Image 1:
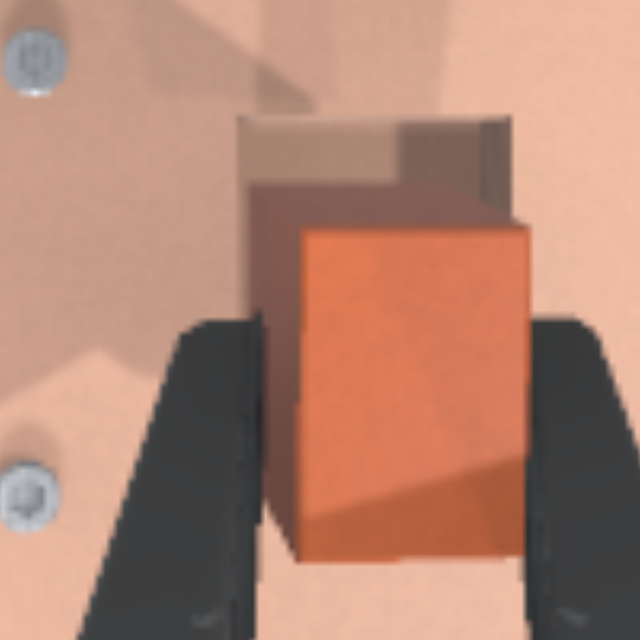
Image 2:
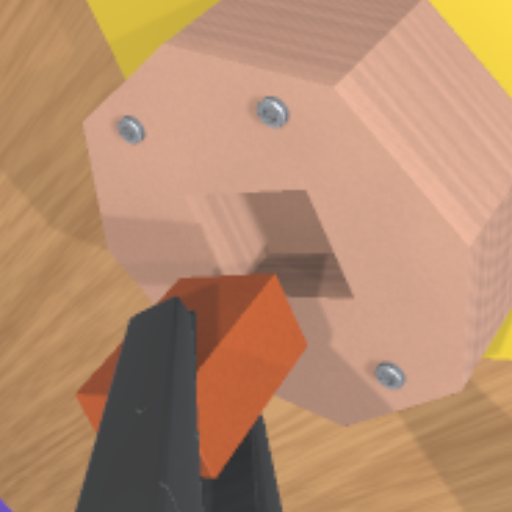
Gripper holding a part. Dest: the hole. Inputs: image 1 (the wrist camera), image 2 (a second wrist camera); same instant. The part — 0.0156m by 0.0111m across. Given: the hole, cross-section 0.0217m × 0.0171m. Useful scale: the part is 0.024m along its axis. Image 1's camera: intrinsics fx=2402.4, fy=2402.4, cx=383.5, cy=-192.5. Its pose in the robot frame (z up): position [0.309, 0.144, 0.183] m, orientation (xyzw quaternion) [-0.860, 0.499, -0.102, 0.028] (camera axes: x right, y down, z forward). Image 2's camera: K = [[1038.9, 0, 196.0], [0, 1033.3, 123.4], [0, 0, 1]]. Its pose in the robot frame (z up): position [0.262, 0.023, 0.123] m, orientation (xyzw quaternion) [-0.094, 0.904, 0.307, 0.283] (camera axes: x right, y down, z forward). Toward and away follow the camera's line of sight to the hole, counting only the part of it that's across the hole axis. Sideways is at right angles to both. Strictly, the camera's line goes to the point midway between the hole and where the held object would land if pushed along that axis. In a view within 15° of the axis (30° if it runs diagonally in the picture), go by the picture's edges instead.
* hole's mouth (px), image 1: [375, 294]
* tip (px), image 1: [341, 320]
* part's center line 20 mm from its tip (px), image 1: [402, 380]
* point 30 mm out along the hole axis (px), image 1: [463, 324]
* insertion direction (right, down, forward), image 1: [-0.15, 0.15, 0.98]
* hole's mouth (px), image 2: [266, 245]
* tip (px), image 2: [243, 309]
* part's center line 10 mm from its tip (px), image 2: [204, 358]
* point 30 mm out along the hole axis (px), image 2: [131, 393]
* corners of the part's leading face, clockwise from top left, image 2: [180, 276], [276, 272], [308, 344], [213, 343]
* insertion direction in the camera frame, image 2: [0.57, -0.50, 0.65]
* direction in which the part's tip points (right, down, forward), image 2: [0.51, -0.48, 0.71]
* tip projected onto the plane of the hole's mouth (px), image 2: [281, 266]
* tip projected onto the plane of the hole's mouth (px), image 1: [321, 311]
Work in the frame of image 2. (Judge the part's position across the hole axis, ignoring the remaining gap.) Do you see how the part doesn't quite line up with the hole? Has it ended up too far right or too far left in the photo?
It's ended up too far right.
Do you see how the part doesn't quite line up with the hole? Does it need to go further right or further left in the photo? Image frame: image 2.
It needs to go further left.
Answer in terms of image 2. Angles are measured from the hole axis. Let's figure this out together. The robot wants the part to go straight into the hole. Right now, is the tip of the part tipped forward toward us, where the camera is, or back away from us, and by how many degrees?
Back away from us, 5 degrees.
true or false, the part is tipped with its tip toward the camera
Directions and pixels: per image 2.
false
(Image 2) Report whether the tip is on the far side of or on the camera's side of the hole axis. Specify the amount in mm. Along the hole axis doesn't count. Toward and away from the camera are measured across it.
far side, 1.1 mm
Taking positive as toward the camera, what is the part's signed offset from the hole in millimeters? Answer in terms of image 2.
-1.1 mm
